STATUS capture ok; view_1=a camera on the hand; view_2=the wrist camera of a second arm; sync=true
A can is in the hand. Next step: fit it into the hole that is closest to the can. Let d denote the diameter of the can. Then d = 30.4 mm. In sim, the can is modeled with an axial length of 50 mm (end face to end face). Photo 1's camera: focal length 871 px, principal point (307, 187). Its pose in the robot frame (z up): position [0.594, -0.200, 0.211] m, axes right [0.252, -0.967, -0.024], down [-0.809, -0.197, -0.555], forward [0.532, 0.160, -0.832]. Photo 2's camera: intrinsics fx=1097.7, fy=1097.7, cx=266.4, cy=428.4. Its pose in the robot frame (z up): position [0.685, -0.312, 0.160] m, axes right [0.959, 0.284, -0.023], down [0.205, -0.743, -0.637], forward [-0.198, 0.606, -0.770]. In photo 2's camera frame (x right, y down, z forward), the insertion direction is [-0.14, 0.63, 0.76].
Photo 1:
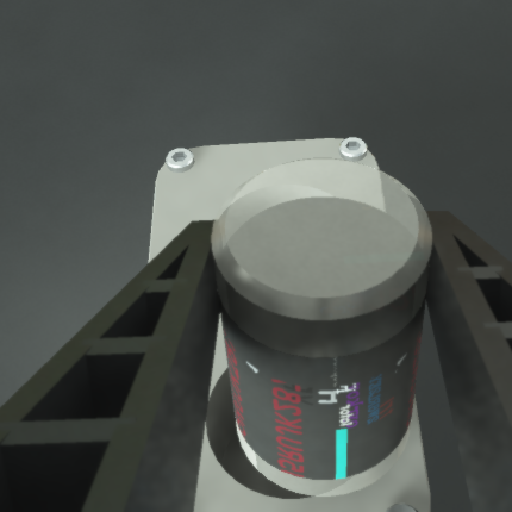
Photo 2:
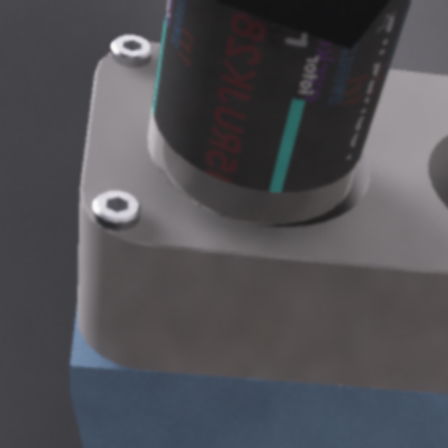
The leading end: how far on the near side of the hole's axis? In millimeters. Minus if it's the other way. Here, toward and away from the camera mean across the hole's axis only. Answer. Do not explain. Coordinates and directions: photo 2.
+5.5
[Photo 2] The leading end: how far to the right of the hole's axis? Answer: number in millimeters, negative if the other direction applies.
-2.5
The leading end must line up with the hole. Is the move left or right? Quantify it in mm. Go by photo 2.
2.5 mm right
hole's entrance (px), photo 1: (293, 413)
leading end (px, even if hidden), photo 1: (323, 420)
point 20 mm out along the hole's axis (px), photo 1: (288, 352)
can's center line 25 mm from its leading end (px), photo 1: (322, 334)
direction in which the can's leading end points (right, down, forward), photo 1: [0.02, 0.72, 0.69]
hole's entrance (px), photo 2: (267, 158)
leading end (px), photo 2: (249, 163)
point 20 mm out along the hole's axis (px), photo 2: (288, 39)
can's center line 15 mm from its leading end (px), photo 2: (270, 75)
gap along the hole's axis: 2.5 mm
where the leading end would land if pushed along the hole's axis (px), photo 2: (247, 177)
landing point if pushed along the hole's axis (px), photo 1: (323, 427)
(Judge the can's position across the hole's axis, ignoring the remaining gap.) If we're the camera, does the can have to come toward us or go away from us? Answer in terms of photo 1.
away from us
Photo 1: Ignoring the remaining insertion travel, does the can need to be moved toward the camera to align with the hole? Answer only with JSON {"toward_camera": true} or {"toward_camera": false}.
{"toward_camera": false}
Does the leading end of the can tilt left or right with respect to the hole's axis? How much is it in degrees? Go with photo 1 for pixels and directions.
1 deg left
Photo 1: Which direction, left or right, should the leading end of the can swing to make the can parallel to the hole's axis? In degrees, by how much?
1 deg right
